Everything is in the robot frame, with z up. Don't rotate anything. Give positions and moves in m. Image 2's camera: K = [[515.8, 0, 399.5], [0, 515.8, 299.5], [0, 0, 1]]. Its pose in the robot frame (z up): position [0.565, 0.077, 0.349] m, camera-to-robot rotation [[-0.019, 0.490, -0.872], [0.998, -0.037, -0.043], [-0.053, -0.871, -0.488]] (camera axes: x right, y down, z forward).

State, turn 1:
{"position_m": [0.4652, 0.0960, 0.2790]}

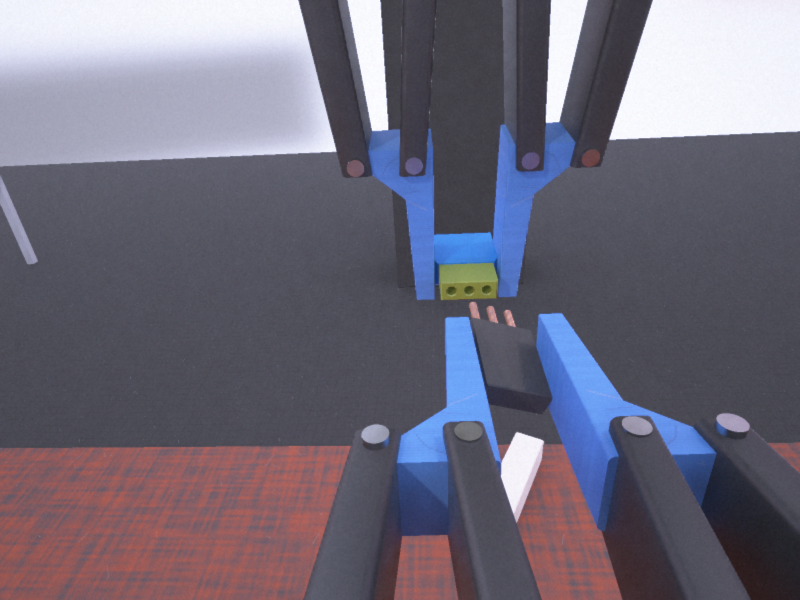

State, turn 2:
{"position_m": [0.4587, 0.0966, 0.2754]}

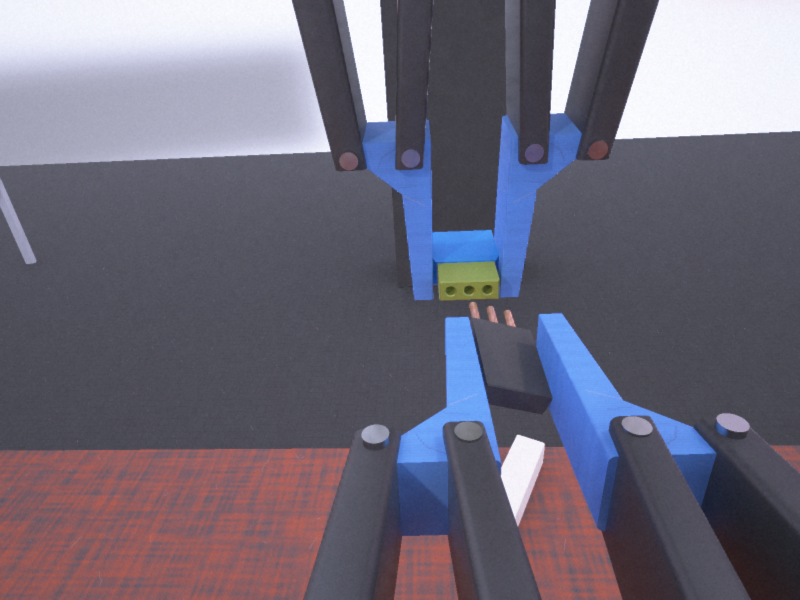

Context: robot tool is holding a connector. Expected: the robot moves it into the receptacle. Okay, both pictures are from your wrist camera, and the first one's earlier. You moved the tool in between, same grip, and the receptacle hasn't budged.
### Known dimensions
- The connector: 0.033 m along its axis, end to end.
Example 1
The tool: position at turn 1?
[0.4652, 0.0960, 0.2790]

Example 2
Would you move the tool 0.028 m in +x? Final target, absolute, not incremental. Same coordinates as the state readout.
[0.4867, 0.0966, 0.2754]
